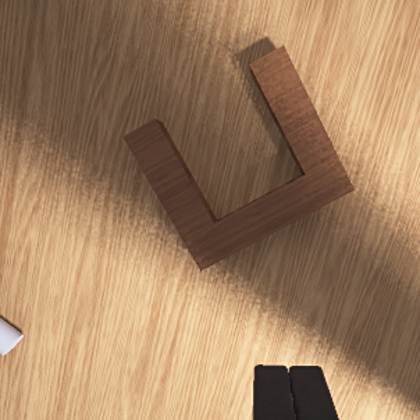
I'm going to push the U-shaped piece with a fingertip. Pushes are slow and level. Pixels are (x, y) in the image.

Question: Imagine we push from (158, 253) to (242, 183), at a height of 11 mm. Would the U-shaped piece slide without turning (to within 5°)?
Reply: Yes.
